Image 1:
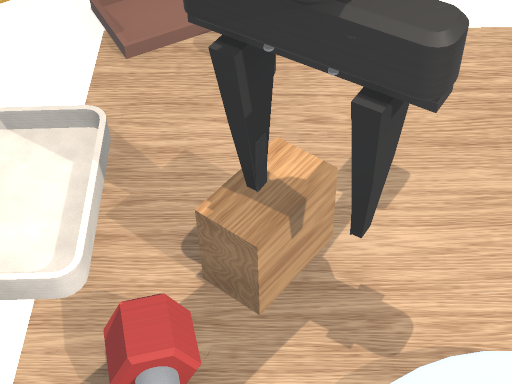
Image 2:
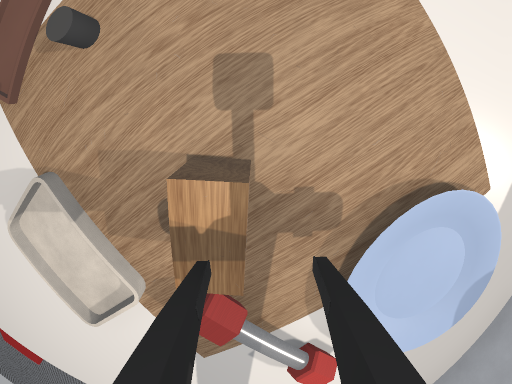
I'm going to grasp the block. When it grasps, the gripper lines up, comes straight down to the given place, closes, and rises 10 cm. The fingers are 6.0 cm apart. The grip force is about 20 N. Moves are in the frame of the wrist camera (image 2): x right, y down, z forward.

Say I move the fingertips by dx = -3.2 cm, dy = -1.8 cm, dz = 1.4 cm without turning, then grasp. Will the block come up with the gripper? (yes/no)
yes

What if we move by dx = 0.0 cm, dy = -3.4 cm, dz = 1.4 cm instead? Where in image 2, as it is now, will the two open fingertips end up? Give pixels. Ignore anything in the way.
(213, 207) and (309, 204)

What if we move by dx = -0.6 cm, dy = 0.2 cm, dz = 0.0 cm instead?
(200, 270) and (302, 267)
